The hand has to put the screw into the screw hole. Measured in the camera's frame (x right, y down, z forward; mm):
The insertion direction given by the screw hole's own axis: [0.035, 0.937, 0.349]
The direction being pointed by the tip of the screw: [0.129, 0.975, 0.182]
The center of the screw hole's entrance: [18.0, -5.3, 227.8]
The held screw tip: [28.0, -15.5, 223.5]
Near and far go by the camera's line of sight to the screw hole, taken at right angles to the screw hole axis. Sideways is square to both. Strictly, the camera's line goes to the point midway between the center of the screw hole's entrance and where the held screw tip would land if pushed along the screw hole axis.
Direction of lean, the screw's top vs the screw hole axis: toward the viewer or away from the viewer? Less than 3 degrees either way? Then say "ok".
away
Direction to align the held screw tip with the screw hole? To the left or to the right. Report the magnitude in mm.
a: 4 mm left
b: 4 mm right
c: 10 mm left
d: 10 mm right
c
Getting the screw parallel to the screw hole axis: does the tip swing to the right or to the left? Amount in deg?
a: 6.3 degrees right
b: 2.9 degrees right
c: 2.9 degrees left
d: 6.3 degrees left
d
